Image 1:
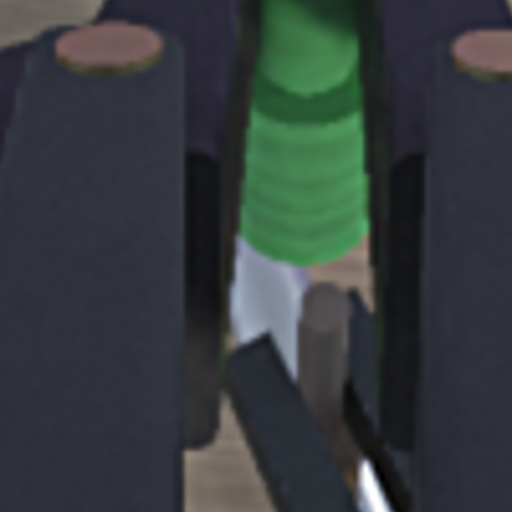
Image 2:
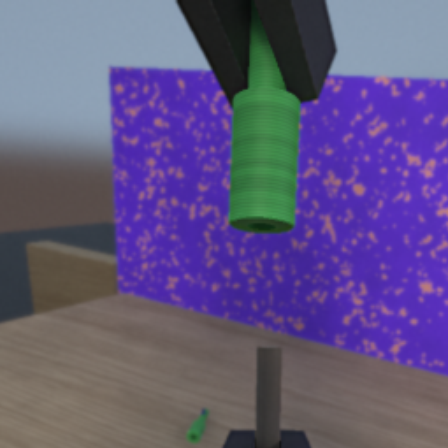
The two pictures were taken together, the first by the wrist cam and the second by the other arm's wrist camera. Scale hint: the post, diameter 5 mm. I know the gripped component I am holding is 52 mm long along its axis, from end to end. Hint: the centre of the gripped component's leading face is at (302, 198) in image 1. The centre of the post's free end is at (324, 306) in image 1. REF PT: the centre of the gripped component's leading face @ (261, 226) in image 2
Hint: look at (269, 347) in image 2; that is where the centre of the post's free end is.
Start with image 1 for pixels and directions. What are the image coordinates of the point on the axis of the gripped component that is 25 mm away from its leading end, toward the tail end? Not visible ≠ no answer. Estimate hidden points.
(307, 31)
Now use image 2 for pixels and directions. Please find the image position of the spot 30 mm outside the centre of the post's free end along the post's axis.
(272, 186)
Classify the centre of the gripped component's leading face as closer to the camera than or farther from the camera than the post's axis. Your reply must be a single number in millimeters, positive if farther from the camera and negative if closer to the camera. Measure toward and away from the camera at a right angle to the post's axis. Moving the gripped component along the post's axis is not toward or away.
1.2
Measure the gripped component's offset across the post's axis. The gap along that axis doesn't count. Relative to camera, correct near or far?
Near
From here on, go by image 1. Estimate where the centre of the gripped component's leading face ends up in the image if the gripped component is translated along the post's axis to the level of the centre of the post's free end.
(300, 305)
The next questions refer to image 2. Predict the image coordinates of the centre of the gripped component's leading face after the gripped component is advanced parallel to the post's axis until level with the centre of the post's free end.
(259, 347)
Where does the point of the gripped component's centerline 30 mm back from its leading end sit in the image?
(268, 60)
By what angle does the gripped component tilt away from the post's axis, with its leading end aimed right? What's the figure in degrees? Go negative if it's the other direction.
-2
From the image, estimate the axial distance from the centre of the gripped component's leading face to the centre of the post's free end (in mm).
23.0 mm
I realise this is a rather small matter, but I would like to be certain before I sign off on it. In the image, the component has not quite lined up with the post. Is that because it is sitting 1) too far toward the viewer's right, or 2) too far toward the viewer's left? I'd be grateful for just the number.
2
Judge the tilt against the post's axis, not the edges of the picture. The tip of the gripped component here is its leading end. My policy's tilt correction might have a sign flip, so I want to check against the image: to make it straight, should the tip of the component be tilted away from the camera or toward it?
The tip should be tilted away from the camera.
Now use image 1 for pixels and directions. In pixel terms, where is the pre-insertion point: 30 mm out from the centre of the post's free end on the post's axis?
(331, 161)
